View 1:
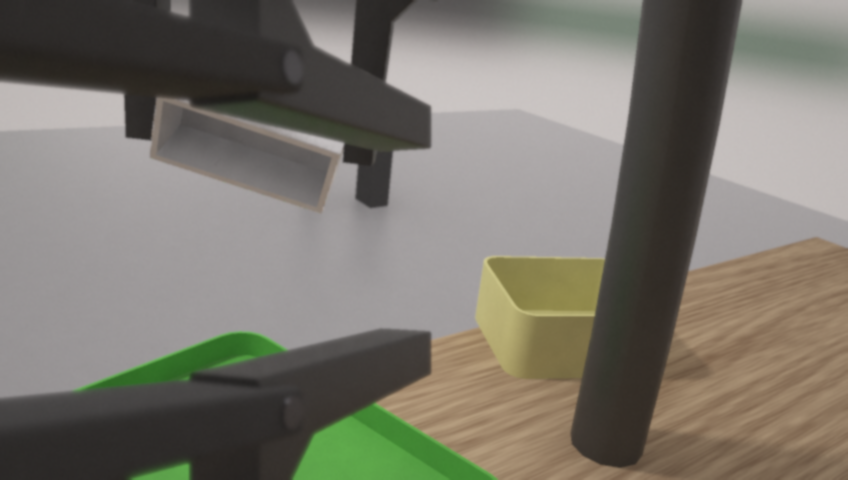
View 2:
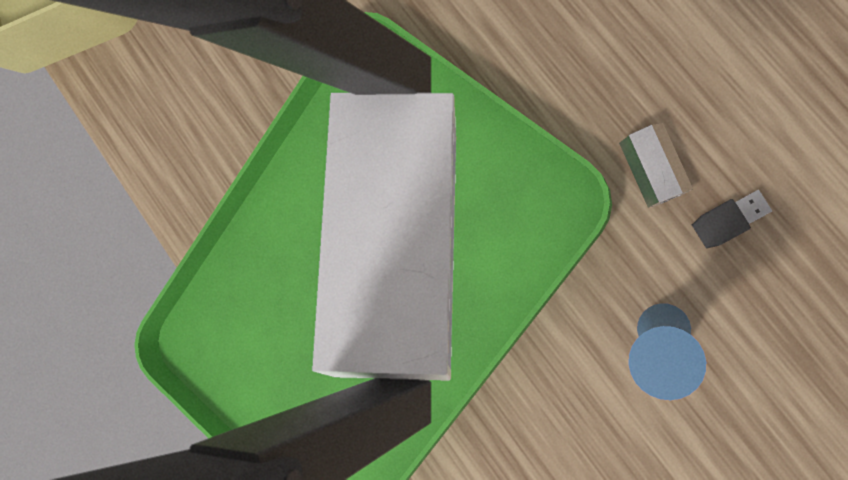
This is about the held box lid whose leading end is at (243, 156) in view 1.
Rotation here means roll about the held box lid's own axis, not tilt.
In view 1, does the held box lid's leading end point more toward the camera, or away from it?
toward
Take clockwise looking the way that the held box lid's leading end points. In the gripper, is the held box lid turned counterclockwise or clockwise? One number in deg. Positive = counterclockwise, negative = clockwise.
13
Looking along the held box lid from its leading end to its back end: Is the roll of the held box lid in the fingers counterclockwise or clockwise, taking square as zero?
clockwise
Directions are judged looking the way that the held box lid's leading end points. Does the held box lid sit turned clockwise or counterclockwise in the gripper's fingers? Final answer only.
counterclockwise
